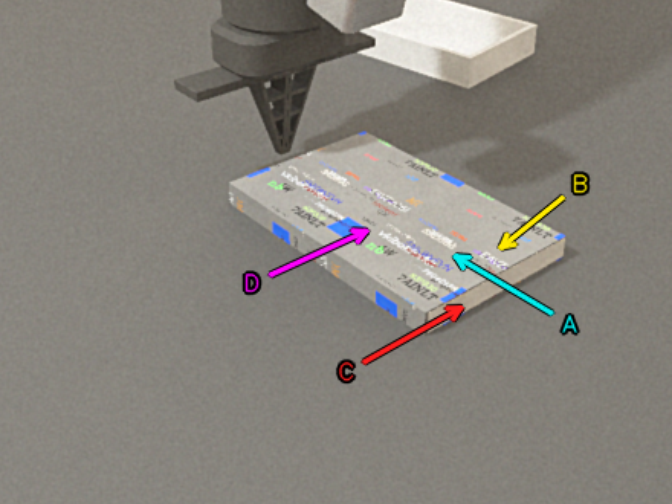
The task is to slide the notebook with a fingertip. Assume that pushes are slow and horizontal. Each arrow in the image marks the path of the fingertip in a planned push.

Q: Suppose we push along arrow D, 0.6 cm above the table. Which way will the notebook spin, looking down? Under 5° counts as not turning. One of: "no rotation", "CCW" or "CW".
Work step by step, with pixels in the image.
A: The push goes from (271, 274) to (366, 231).
In the image, it goes mostly right.
The center of mass is at (390, 219).
The push's line passes through the center of mass.
Pushing right, through the center of mass, slides it with almost no turn.
Answer: no rotation
